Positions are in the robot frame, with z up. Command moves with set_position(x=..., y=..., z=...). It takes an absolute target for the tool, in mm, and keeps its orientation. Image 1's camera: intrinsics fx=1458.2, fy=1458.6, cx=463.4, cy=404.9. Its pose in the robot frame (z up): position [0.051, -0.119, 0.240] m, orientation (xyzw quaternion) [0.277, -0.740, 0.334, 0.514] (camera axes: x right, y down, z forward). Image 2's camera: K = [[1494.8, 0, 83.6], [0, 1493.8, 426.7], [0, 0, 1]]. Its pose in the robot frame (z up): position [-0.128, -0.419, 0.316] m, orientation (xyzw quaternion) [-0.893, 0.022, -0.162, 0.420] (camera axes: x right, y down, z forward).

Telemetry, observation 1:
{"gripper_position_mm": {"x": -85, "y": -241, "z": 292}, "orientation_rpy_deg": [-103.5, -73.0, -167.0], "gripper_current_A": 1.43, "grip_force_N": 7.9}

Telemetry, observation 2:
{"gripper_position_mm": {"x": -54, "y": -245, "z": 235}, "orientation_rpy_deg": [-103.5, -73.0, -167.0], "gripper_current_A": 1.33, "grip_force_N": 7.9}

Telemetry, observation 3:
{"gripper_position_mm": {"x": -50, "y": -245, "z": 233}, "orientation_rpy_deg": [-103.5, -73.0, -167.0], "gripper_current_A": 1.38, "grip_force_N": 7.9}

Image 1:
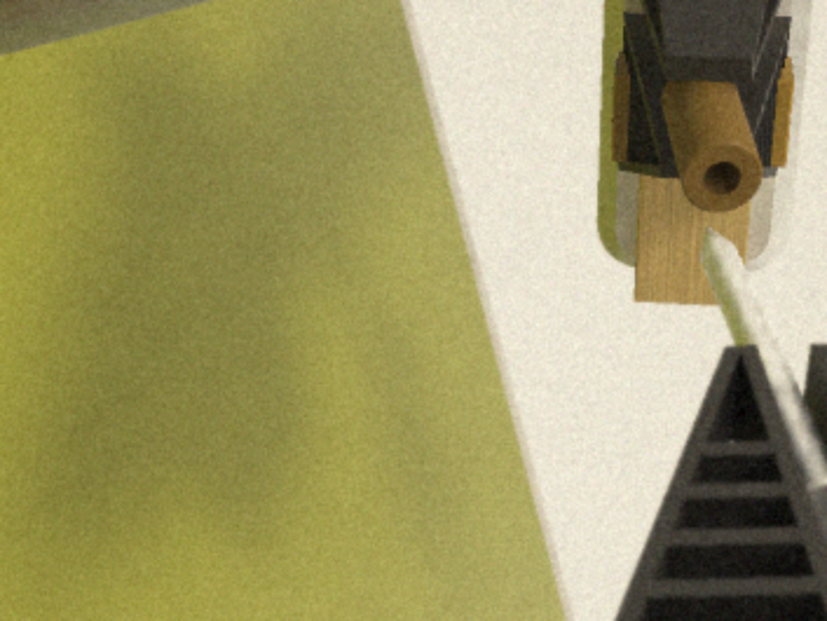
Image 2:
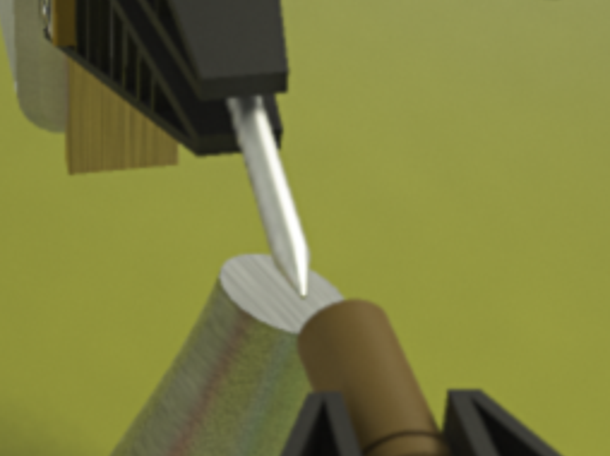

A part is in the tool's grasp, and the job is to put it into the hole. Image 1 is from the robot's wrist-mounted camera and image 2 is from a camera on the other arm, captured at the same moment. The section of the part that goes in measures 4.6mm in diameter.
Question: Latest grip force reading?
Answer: 7.9 N

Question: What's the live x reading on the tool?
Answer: -50 mm

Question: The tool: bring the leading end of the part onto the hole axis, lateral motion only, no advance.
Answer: set_position(x=-50, y=-245, z=237)
